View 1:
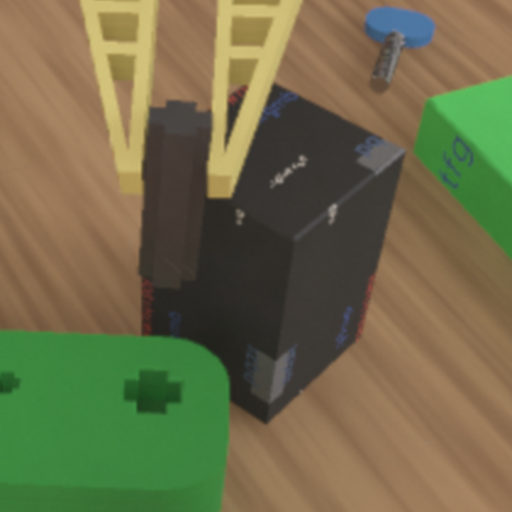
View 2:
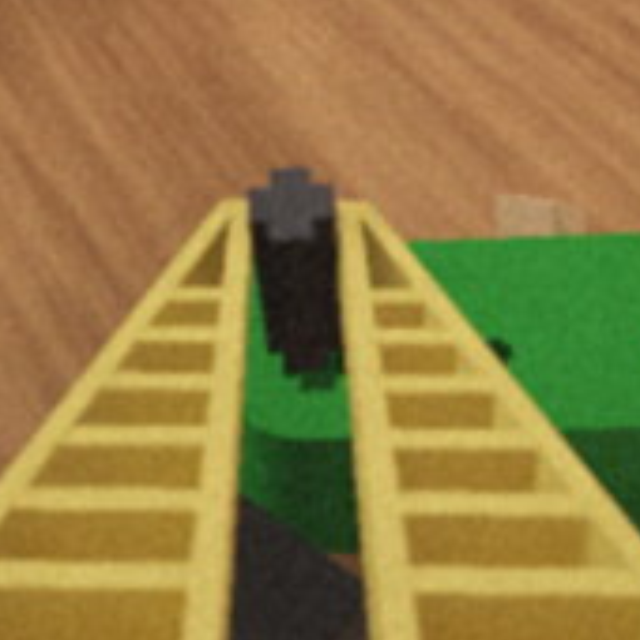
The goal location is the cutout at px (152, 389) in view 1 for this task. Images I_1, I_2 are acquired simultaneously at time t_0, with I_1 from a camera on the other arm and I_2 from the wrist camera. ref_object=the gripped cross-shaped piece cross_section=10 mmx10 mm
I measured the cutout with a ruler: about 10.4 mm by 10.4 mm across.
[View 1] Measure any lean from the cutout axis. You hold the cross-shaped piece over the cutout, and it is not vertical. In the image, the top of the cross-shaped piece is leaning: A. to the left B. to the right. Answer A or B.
B
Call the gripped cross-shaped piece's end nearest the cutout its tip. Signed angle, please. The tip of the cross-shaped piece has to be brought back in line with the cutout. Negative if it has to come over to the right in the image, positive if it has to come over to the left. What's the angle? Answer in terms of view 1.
-3°
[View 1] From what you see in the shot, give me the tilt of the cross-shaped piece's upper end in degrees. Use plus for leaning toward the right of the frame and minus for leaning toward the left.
3°
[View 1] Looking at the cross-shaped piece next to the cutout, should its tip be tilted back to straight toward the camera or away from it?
Its tip should be tilted back away from the camera.
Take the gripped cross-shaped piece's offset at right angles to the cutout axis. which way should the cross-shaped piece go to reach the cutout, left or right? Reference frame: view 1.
left
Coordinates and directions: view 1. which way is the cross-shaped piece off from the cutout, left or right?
right
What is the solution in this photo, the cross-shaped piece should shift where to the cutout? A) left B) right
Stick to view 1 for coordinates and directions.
A
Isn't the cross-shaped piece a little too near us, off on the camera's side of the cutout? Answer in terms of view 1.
No
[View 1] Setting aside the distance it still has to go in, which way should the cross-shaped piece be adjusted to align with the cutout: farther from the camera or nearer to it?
Nearer
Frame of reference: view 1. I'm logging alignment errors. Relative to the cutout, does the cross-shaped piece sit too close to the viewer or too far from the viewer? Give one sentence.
It sits too far from the viewer.
